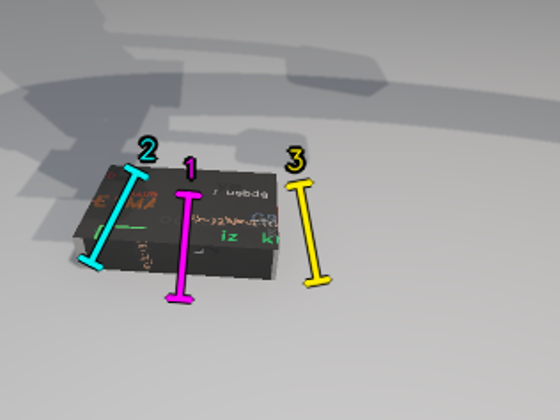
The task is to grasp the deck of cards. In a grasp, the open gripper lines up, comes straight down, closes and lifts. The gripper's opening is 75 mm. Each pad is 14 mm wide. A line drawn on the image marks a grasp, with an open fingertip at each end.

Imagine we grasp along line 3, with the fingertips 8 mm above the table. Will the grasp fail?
Yes.
